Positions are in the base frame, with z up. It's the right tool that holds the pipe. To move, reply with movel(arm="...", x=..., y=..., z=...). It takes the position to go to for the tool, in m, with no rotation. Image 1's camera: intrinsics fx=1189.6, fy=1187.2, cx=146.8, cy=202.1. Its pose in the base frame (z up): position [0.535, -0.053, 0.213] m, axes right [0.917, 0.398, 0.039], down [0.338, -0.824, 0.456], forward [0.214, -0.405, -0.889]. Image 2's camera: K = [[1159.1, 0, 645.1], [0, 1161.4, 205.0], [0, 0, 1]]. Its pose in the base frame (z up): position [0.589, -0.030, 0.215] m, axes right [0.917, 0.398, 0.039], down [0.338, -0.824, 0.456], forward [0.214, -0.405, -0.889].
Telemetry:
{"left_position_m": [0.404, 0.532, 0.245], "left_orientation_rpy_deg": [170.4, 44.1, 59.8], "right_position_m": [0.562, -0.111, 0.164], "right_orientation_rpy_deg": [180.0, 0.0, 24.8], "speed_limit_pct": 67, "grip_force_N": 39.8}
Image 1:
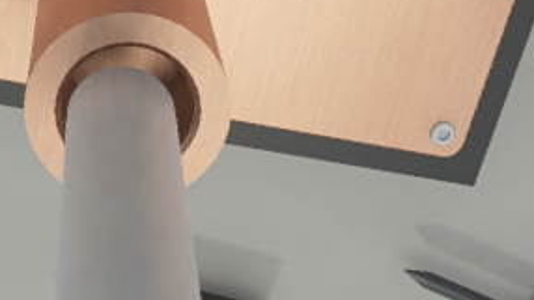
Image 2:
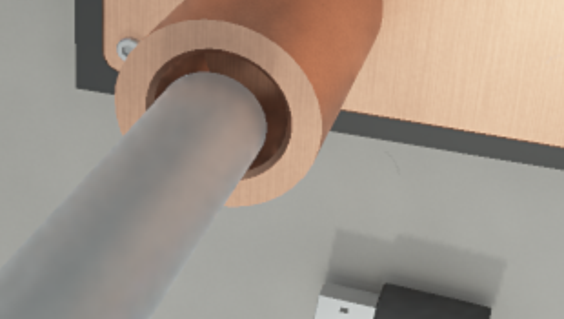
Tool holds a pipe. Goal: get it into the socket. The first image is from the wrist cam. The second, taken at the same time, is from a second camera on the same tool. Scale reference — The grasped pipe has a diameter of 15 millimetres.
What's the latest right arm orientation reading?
[180.0, 0.0, 24.8]
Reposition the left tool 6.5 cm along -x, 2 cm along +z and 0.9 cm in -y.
movel(arm="left", x=0.339, y=0.523, z=0.265)
